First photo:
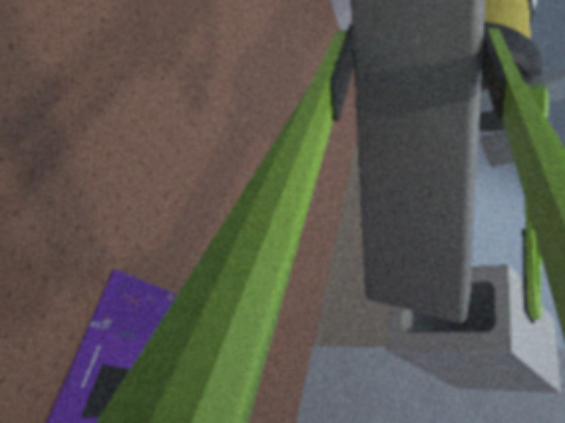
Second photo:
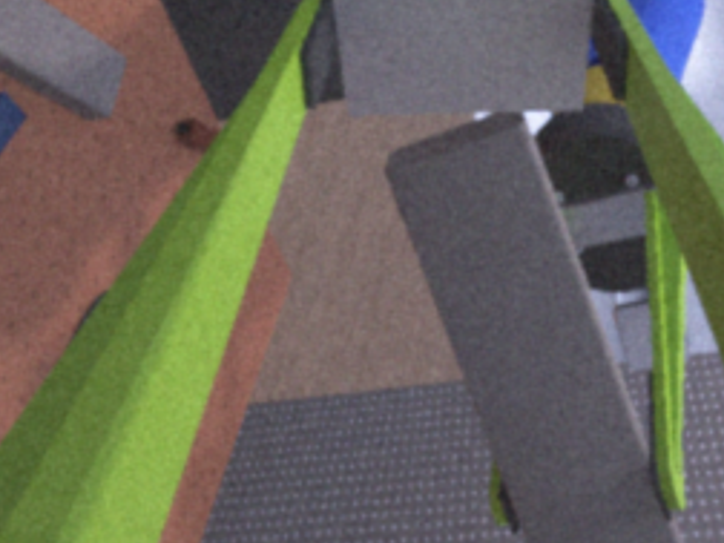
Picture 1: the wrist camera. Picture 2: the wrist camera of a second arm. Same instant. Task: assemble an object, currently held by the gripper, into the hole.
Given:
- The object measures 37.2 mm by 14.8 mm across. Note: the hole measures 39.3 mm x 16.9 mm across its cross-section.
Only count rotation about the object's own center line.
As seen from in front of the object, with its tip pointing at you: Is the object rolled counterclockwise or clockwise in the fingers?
counterclockwise

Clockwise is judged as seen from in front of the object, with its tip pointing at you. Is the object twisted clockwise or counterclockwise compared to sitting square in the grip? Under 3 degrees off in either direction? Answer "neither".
counterclockwise
